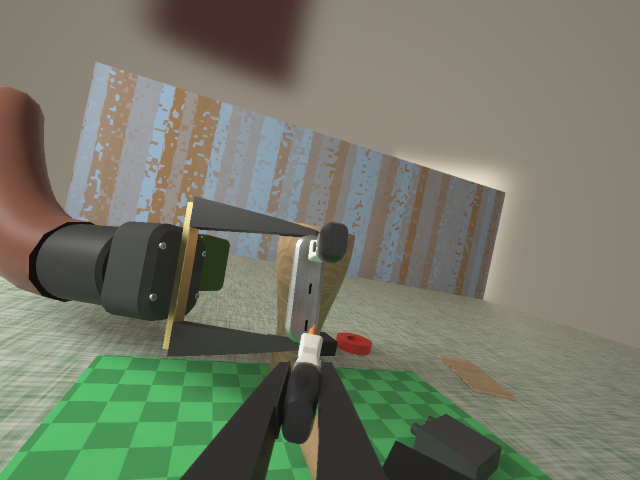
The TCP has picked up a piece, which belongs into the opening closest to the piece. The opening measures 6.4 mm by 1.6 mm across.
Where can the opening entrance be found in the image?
(306, 325)
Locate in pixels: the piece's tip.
(313, 329)
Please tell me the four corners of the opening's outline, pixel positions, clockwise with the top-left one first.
(305, 320), (308, 320), (306, 331), (304, 330)
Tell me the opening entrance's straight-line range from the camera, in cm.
19.0 cm
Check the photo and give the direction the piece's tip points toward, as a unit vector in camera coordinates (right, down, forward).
[0.04, -0.06, 1.00]
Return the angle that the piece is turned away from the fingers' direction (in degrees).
0.0°
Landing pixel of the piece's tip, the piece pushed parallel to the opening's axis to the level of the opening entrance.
(308, 324)
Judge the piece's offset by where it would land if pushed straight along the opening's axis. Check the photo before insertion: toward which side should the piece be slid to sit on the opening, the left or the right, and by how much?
The left, 1.6 mm
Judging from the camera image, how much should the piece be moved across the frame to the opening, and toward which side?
1.6 mm toward the left
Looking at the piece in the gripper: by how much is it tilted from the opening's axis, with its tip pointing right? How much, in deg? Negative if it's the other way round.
11.2
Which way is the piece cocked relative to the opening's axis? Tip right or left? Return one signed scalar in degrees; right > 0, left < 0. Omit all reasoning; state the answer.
11.2
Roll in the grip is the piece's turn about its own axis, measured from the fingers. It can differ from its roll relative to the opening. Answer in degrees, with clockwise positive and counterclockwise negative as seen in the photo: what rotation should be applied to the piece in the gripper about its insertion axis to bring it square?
-11.4°
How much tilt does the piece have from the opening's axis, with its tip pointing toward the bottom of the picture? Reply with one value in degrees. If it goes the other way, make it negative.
-10.5
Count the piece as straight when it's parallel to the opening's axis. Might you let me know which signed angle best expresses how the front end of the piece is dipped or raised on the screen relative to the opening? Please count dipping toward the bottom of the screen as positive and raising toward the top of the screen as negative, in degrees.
-10.5°
